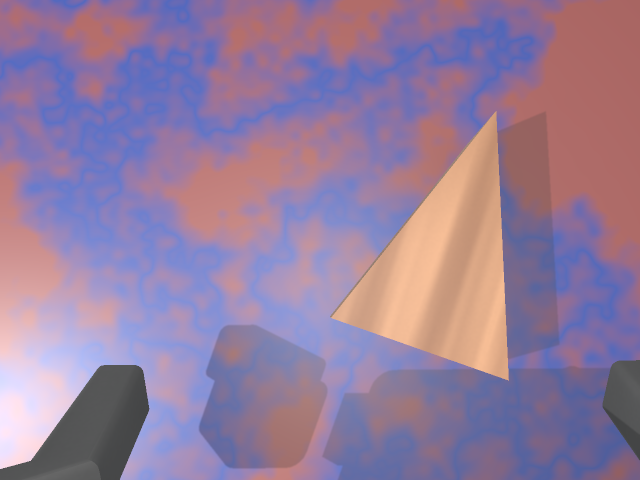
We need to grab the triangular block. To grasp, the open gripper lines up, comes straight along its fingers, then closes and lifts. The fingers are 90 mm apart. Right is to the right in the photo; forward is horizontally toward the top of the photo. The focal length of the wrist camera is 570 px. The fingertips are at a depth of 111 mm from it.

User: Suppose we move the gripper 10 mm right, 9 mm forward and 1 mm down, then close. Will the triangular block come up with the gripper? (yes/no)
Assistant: no
